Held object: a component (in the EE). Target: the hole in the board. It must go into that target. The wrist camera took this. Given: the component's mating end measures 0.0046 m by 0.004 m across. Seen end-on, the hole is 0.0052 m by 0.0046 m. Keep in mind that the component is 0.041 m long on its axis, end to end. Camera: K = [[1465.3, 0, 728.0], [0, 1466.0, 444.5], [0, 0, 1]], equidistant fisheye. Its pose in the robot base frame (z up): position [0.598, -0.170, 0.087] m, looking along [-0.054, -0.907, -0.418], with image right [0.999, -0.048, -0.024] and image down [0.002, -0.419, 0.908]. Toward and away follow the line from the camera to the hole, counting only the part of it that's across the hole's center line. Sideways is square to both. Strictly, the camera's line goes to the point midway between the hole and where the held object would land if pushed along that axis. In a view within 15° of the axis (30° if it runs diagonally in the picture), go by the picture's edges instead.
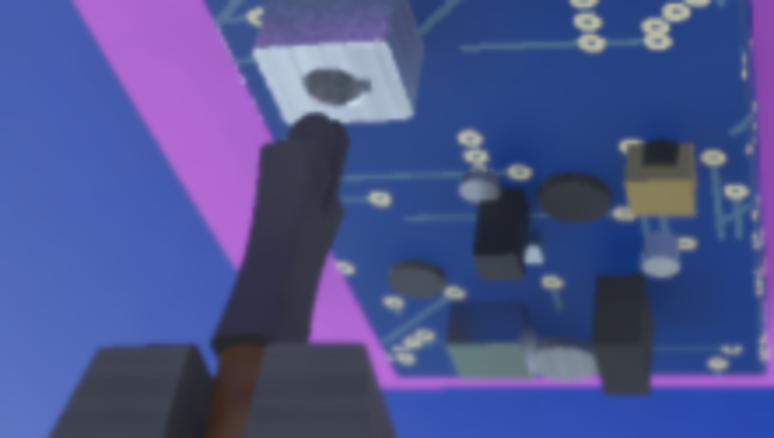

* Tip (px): (317,124)
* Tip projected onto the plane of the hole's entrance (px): (327,78)
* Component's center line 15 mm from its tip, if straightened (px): (280,303)

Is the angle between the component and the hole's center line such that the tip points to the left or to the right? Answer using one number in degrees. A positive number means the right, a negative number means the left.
1

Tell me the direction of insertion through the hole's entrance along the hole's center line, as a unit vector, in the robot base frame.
[0.00, 0.00, -1.00]

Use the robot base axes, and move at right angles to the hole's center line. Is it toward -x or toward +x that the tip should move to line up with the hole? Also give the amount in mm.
0.1 mm +x
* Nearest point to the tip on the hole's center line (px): (323,133)

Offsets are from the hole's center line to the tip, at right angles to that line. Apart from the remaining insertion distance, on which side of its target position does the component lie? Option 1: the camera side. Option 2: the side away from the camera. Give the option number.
1

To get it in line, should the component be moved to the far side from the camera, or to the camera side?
To the far side from the camera, 1.0 mm.

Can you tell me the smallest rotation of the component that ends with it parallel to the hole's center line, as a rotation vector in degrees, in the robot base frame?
[8, -2, 0]

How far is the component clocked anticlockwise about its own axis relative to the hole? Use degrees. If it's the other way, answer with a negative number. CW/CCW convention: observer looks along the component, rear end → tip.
0

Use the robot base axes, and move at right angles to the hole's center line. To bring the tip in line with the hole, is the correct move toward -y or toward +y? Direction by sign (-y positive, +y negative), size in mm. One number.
1.2
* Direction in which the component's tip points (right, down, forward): [0.00, -0.84, 0.54]
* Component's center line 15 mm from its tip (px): (278,286)

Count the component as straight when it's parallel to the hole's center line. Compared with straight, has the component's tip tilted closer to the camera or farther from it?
Farther from the camera.

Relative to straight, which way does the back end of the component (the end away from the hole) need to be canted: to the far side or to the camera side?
Far side
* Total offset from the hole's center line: 1.2 mm
